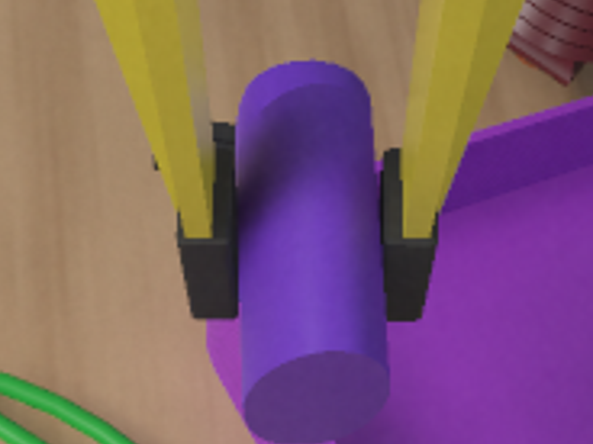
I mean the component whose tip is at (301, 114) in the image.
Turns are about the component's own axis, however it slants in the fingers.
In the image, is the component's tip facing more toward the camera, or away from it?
away
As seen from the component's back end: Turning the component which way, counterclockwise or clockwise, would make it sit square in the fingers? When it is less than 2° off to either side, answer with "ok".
counterclockwise
